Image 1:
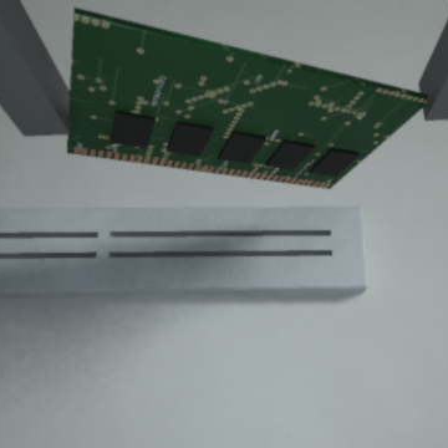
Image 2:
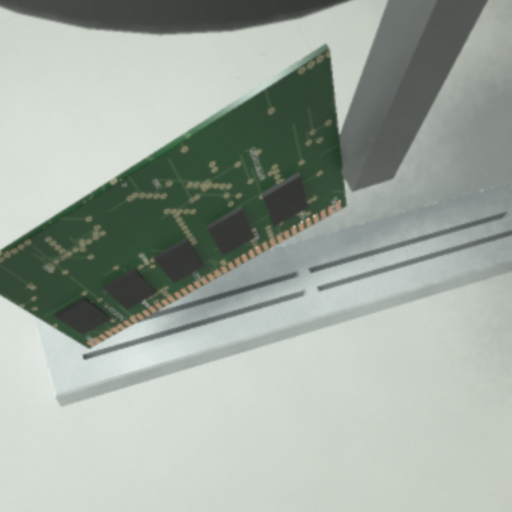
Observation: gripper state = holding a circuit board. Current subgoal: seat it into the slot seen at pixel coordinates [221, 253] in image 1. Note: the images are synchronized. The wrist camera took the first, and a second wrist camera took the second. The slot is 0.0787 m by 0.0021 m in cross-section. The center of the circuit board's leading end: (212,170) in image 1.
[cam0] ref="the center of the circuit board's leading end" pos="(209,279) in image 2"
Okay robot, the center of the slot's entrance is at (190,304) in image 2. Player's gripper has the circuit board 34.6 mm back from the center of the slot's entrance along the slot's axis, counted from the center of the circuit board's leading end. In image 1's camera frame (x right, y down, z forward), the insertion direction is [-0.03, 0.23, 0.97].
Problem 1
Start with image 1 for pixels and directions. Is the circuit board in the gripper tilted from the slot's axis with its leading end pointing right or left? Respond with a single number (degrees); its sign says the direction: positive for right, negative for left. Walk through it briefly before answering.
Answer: Leading end at (212,170)
30 mm back along its center line: (248,112)
If it were straight, that would be at (201,108)
The difference has a component of 45.9 px right
At about 4.25 px/mm, that's 45.9 / 4.25 = 10.8 mm
Its top leans asin(10.8 / 30) = 21° that way, so its leading end points left
So: -21

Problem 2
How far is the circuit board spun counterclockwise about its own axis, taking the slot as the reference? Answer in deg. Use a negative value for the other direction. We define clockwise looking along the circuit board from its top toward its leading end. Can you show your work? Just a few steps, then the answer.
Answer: Across its leading end, its midline runs from (74,151) to (324,186)
Matched to the slot, that would run from (74,145) to (324,191)
So it's rolled about 3° counterclockwise
So: +3

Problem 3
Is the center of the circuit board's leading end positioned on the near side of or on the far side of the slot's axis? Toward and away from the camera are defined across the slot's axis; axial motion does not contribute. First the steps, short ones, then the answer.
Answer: Image 1: leading end at (212,170), slot at (221,253)
Image 2: leading end at (209,279), slot at (190,304)
Let g be the gap along the axis, d the offset away from image 1's camera, and s the offset to the right in image 1
s ≈ 2.3 mm
In image 1 it looks 24.1 mm out along the axis: 0.32 g + 0.95 d - 0.02 s = 24.1
In image 2 it looks 6.7 mm out along the axis: 0.51 g - 0.74 d - 0.43 s = 6.7
Solving: g = 34.9 mm, d = 13.7 mm
So: Far side
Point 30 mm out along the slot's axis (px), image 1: (214,221)
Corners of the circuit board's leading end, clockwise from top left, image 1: (74,148), (324,184), (324,188), (74,154)
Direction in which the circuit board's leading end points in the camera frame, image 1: [-0.39, 0.24, 0.89]
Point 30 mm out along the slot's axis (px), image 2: (191,249)
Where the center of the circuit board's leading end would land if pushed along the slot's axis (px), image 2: (204,339)
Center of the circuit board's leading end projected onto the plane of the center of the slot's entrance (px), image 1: (220,217)

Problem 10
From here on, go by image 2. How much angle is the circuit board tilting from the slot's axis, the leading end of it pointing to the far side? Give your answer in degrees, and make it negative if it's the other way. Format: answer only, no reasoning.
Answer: +9

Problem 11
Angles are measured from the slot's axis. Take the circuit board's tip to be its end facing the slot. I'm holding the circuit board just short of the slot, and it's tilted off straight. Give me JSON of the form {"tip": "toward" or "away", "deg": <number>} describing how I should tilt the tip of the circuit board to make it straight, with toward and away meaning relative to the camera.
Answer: {"tip": "toward", "deg": 9}
